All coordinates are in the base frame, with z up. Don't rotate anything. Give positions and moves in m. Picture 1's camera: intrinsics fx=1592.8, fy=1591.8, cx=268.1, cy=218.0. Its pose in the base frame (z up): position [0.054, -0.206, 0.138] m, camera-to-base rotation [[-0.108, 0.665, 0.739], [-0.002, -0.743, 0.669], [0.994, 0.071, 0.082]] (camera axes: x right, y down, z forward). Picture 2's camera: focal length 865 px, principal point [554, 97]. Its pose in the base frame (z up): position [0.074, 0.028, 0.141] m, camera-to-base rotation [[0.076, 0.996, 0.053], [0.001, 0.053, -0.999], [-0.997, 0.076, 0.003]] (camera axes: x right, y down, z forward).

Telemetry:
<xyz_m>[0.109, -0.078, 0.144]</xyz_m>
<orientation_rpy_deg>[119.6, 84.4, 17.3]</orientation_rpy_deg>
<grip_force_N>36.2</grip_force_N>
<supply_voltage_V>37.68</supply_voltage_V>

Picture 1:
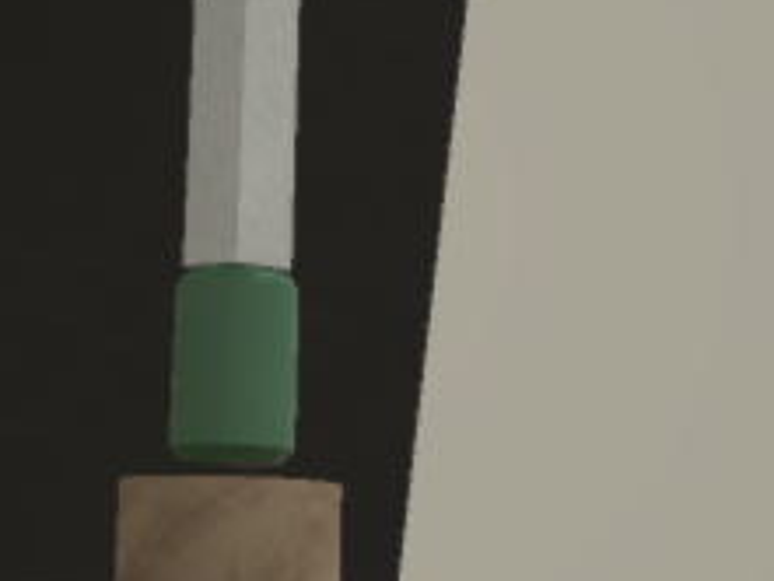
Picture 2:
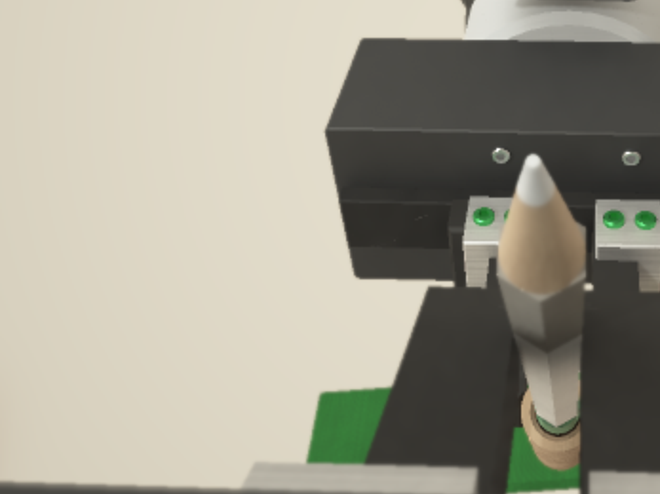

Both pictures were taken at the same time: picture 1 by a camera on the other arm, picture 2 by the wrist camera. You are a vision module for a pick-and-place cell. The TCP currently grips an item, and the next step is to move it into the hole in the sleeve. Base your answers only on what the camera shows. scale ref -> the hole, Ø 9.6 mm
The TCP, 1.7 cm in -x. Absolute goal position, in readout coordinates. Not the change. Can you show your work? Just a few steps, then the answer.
Now at [0.109, -0.078, 0.144]
Move by [-0.017, 0.000, 0.000]
x: 0.109 - 0.017 = 0.092
y: -0.078 + 0.000 = -0.078
z: 0.144 + 0.000 = 0.144
Answer: [0.092, -0.078, 0.144]
